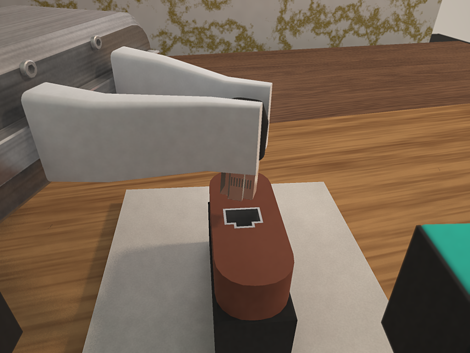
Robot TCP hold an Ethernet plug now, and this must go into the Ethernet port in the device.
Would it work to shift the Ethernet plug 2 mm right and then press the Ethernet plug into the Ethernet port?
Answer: Not yet. Swing the Ethernet plug's upper end 3° left and 6° toward the camera, pivoting on its leading end. Twist it 20° counterclockwise, as seen from its upper end. Then make that move, and guide it straight in.
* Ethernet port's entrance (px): [242, 215]
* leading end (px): [238, 192]
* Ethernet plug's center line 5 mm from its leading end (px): [239, 180]
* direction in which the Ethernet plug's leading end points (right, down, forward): [-0.07, 0.89, 0.46]
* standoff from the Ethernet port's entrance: 11 mm
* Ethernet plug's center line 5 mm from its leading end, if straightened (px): [238, 181]
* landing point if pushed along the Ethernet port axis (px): [237, 216]
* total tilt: 7°
